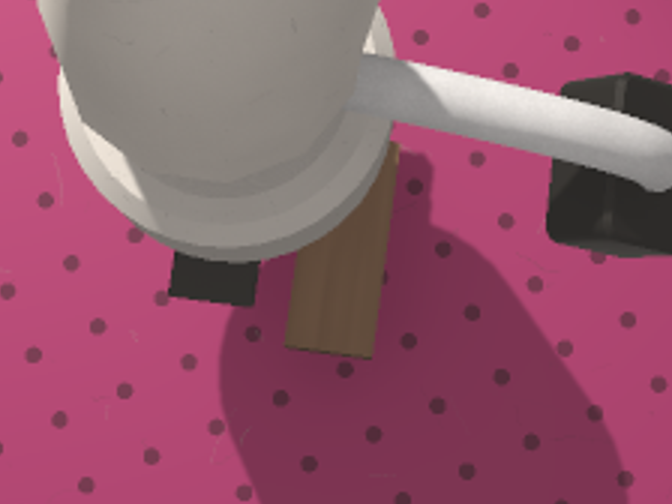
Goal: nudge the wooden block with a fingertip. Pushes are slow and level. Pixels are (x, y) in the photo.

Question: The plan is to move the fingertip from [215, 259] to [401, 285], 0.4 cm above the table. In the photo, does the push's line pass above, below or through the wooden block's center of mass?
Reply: Below it

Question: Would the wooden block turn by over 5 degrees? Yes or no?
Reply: Yes
